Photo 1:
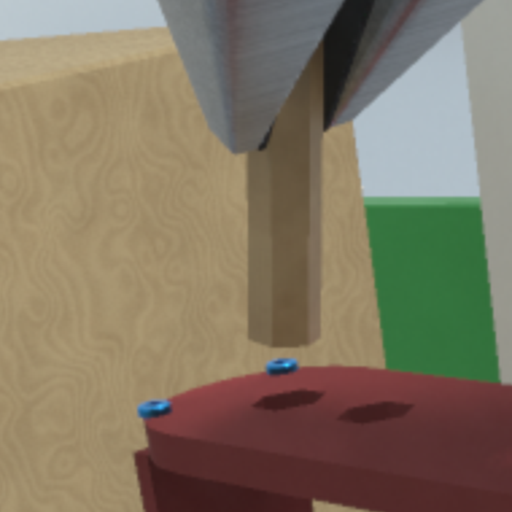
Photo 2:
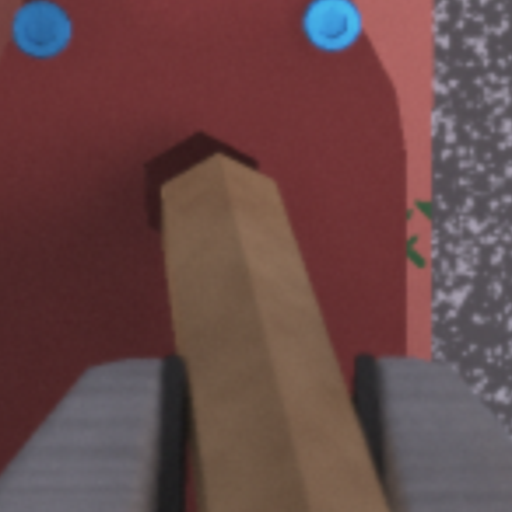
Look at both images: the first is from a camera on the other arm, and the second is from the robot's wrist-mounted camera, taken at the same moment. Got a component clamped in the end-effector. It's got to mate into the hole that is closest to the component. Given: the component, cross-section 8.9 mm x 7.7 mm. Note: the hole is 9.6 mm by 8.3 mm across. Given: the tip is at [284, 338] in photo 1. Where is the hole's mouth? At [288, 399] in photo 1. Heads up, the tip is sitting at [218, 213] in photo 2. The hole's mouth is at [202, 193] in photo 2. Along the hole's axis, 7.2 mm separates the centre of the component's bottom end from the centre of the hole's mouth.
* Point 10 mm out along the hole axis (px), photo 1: [276, 318]
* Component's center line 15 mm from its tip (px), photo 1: [284, 213]
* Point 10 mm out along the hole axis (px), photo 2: [201, 231]
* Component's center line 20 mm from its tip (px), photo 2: [251, 355]
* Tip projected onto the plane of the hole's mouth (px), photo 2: [218, 186]
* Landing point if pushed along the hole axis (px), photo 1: [293, 396]
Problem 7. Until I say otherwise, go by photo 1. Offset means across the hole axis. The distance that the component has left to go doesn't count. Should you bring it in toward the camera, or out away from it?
In toward the camera
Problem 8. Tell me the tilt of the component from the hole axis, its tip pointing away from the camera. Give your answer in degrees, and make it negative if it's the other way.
3
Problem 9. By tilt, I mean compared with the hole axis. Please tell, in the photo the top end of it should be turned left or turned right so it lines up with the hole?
left
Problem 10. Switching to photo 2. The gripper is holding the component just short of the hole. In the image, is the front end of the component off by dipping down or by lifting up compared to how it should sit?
up
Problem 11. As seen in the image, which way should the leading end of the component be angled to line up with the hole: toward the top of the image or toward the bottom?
bottom
